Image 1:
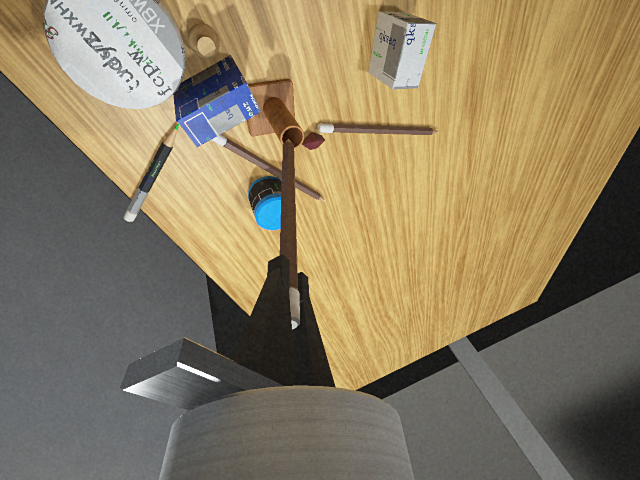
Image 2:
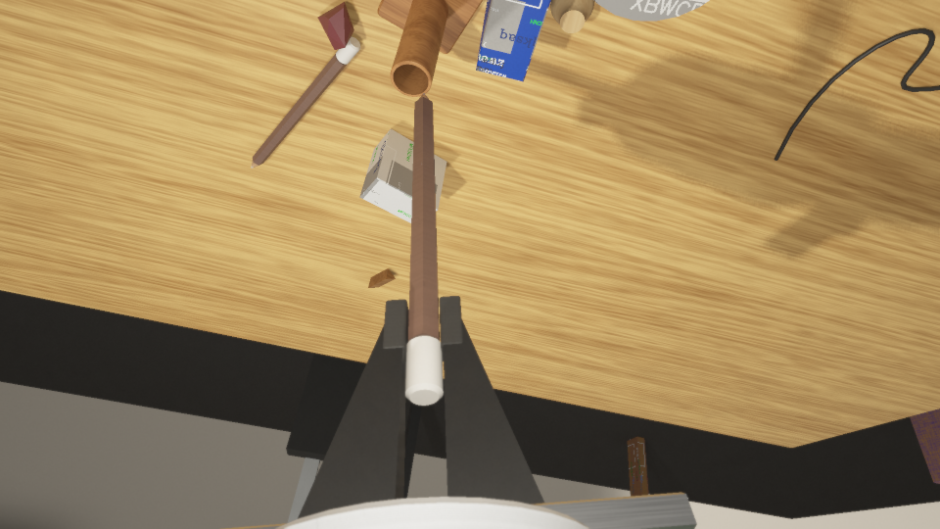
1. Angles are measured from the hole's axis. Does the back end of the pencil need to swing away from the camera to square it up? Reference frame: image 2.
Yes

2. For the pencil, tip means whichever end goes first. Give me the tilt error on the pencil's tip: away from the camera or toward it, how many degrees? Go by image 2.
Away from the camera, 15°

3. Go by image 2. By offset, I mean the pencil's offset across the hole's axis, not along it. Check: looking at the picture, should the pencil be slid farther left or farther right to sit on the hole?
Farther left

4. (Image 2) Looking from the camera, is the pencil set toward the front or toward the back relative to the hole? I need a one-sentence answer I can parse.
It is set toward the front.

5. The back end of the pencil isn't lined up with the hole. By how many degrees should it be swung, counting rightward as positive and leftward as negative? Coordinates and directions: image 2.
-6°
